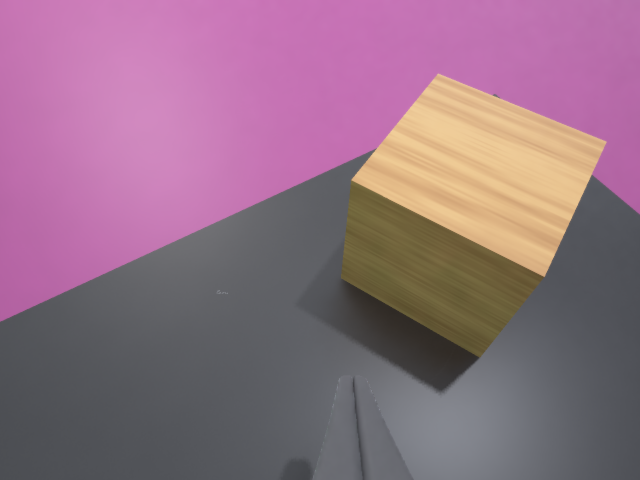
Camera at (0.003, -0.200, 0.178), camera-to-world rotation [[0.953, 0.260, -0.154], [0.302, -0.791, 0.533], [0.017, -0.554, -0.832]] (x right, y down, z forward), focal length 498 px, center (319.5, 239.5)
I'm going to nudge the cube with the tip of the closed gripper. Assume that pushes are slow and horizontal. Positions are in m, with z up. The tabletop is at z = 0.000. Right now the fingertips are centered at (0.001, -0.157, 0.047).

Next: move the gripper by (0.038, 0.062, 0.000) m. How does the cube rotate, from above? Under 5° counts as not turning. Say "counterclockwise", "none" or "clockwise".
counterclockwise

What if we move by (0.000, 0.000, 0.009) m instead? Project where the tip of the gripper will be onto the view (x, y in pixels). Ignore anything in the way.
(354, 372)

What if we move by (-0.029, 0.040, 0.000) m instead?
(299, 235)
